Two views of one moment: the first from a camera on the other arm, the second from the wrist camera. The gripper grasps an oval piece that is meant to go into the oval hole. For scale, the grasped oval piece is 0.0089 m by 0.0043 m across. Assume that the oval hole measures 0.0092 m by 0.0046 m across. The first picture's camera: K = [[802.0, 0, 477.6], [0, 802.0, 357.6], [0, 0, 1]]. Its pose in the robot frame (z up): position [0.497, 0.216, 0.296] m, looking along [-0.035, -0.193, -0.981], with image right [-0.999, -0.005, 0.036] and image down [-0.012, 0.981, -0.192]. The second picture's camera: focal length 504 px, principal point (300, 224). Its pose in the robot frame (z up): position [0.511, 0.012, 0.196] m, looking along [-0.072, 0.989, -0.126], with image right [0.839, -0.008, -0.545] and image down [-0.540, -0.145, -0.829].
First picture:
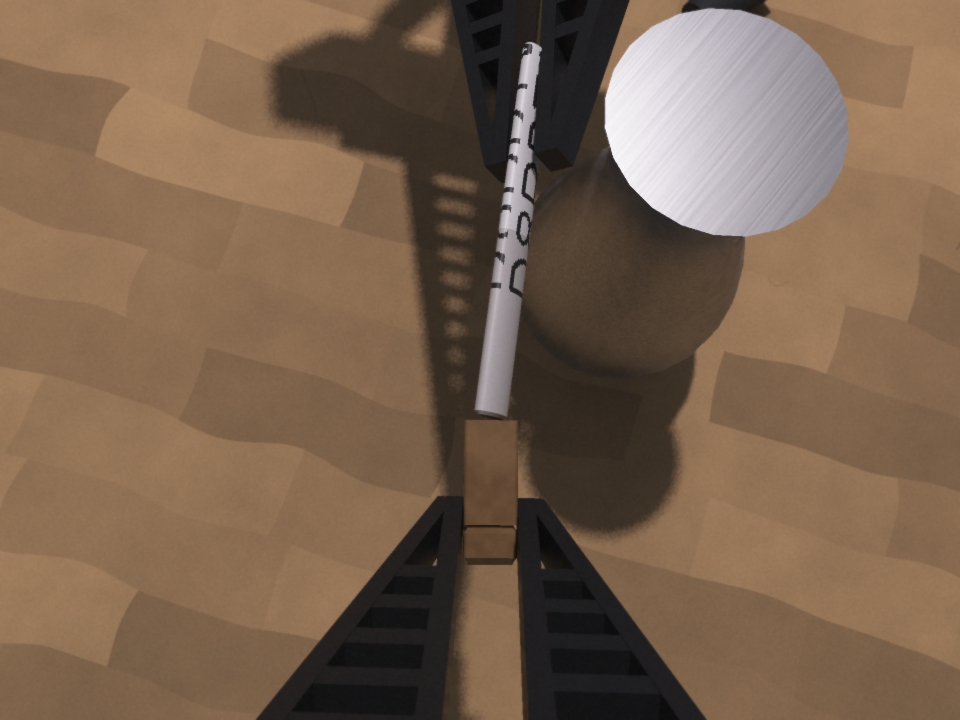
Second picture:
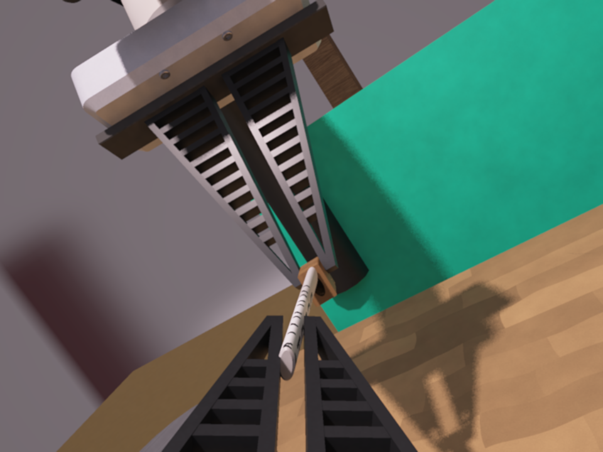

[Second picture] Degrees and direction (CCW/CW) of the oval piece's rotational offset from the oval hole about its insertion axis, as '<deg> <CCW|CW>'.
34 CW

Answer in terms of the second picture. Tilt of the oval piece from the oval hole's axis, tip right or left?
Right

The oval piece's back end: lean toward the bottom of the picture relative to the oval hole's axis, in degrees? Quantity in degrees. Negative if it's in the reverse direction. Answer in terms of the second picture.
7

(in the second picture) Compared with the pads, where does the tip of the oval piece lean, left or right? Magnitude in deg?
7° right

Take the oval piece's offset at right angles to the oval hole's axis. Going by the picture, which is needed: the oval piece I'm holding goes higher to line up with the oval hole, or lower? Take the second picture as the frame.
lower

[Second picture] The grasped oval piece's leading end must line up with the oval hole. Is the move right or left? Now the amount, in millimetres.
2 mm right

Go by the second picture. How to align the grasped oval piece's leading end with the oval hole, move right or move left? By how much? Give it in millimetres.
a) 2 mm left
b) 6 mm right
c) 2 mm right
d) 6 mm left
c
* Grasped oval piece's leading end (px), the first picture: (490, 417)
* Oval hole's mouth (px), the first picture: (490, 420)
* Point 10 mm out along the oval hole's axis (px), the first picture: (490, 366)
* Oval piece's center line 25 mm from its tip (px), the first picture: (507, 283)
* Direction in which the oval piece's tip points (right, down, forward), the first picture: [-0.13, 0.98, -0.17]
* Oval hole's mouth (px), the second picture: (317, 285)
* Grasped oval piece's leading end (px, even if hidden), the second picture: (312, 277)
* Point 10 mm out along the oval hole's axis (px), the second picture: (316, 290)
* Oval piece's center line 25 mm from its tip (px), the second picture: (305, 299)
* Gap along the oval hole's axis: 1 mm
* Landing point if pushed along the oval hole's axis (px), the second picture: (312, 277)
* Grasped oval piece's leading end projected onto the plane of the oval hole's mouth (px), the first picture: (490, 420)

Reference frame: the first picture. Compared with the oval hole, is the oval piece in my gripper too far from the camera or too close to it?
It's too close to the camera.

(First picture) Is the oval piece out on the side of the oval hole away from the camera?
No
